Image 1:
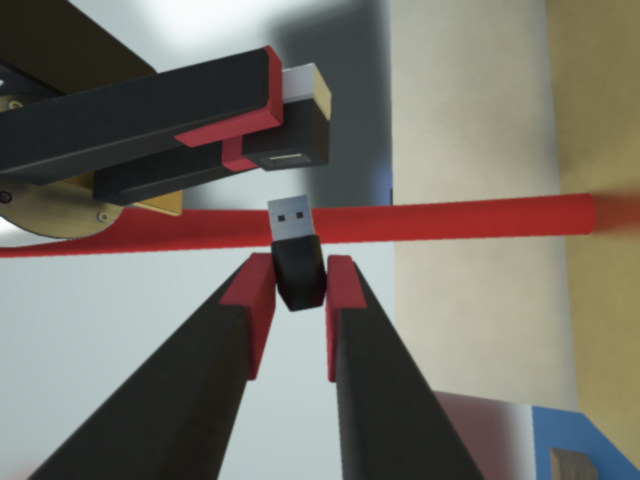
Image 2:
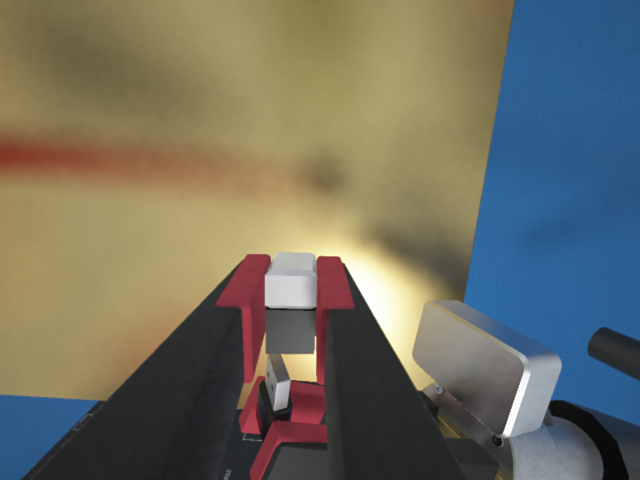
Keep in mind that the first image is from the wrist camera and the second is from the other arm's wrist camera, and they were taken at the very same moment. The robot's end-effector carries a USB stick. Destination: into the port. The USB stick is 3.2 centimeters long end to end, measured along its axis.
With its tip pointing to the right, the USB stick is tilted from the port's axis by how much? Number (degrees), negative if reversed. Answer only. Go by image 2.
5

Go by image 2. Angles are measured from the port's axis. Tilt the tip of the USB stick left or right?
Left

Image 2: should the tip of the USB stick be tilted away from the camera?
yes

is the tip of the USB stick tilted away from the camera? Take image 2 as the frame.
no

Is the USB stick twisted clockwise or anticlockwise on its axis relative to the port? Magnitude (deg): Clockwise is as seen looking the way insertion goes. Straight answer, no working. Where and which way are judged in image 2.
22° clockwise
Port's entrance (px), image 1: (286, 160)
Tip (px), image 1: (288, 199)
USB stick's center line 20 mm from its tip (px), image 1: (299, 266)
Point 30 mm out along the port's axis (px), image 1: (280, 265)
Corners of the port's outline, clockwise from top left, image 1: (262, 159), (302, 153), (310, 161), (271, 165)
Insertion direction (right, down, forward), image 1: [0.04, -0.99, 0.13]
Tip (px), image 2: (278, 366)
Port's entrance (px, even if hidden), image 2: (292, 334)
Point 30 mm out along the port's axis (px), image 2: (290, 417)
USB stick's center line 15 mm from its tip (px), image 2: (274, 400)
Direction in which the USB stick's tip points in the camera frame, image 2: [0.14, -0.91, -0.38]
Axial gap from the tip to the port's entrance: 10.5 mm
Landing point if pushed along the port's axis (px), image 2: (279, 335)
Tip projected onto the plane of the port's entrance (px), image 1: (289, 165)

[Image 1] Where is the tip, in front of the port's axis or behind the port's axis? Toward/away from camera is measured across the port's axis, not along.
Behind
